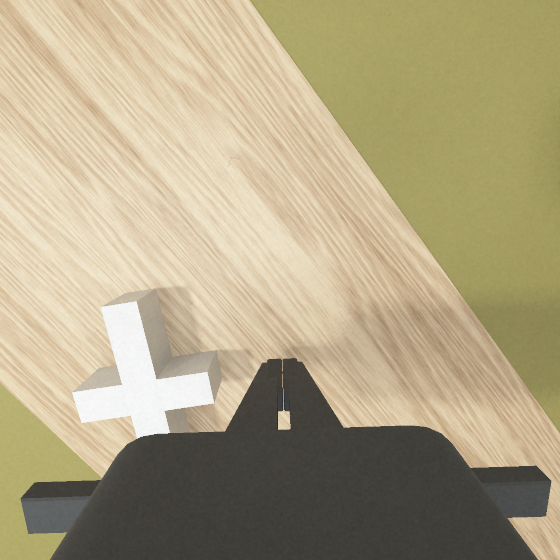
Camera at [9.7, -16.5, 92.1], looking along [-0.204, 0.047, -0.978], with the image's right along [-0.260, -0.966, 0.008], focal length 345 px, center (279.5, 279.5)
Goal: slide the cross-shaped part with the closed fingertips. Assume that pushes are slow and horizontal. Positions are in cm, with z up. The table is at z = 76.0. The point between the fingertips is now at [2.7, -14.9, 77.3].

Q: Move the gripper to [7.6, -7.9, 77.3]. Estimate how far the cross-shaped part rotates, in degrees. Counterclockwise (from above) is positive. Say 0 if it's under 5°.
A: 30
